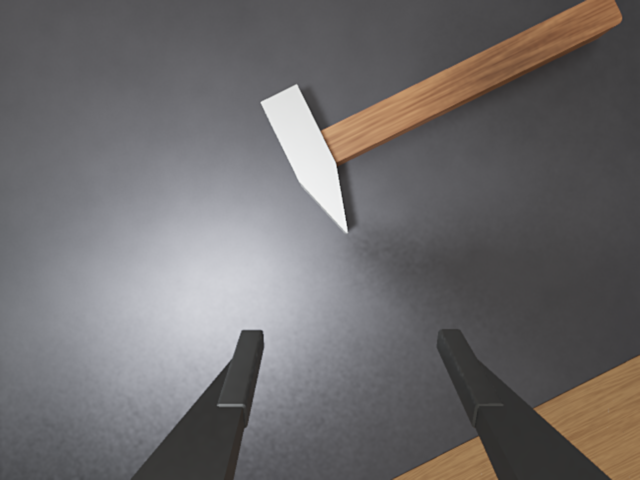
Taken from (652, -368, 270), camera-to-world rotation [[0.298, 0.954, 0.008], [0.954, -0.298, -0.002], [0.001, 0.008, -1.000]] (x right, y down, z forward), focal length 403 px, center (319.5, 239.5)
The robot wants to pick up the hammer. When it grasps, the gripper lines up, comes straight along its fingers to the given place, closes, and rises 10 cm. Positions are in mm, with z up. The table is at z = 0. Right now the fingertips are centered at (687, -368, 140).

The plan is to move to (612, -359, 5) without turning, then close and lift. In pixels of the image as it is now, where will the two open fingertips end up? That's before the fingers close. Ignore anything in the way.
(272, 173) and (357, 173)

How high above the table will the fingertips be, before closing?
5 mm

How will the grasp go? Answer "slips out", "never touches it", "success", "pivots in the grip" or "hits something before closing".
success

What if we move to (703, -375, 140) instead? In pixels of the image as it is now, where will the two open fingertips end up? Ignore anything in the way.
(258, 392) and (430, 391)

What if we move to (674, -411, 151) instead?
(108, 349) and (297, 349)
